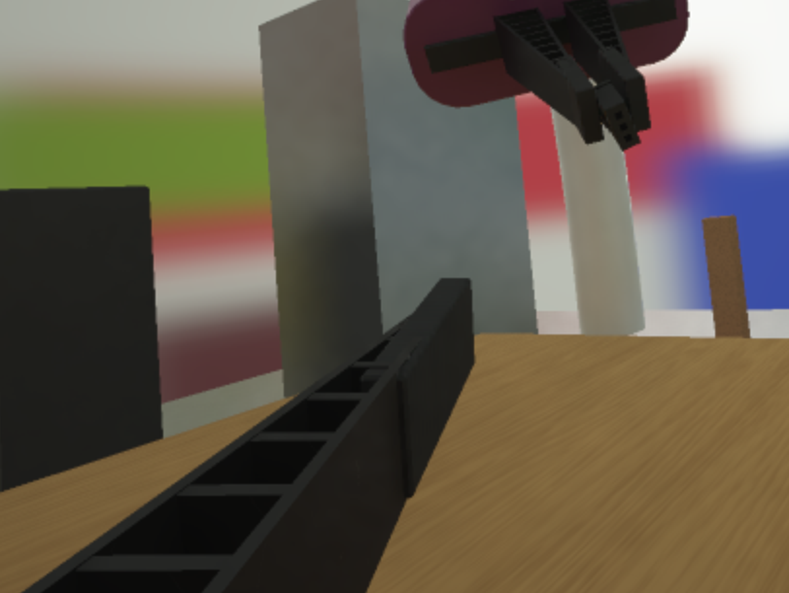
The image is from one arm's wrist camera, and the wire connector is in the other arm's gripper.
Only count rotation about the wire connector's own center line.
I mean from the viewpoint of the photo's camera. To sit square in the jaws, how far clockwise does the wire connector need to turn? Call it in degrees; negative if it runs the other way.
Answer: 13

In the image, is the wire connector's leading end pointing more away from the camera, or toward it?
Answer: toward

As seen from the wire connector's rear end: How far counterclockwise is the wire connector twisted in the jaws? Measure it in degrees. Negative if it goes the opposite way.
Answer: -13

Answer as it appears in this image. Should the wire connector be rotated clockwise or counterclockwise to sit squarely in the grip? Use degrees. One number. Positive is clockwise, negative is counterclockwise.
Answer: 13
